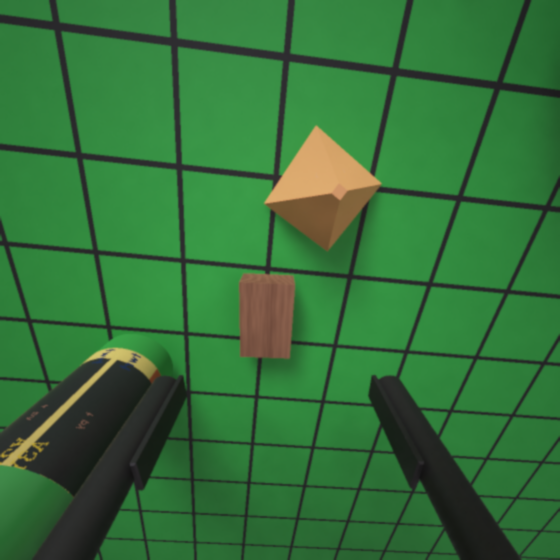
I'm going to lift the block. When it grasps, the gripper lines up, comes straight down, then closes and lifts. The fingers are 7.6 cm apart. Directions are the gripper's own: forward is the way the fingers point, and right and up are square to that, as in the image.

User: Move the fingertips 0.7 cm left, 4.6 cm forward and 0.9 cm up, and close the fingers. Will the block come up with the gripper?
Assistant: Yes
